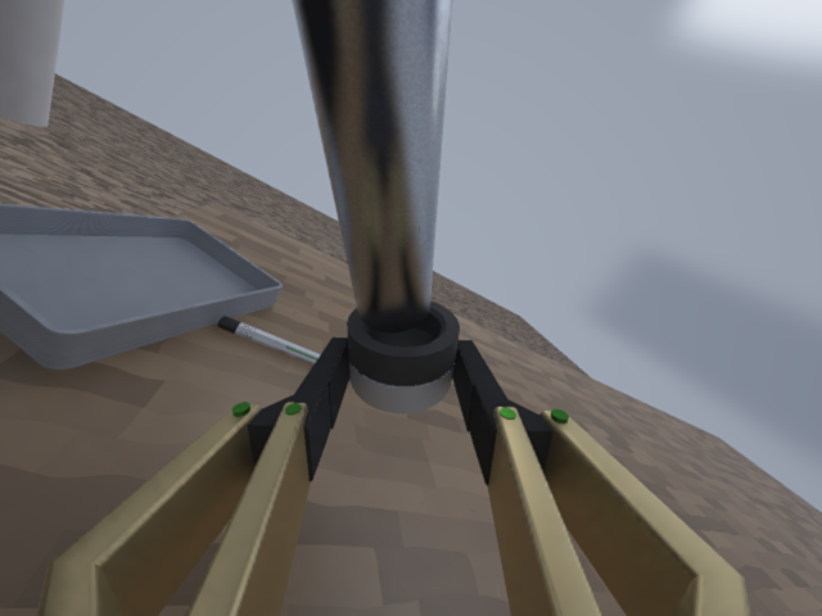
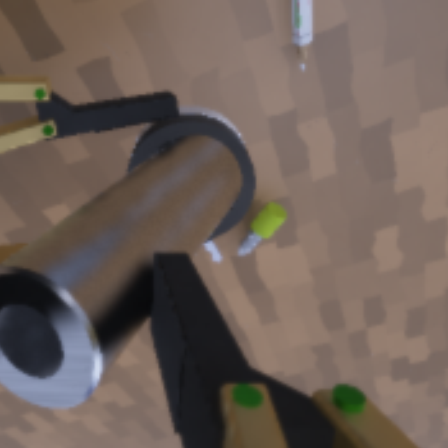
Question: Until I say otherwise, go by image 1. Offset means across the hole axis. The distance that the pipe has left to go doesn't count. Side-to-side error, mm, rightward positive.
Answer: -5 mm
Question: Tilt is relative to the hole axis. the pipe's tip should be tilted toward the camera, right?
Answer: yes
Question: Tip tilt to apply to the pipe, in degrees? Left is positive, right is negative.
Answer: +3°
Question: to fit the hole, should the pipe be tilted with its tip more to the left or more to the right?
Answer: left
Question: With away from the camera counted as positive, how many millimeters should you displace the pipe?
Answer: -4 mm
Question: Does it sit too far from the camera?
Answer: Yes.
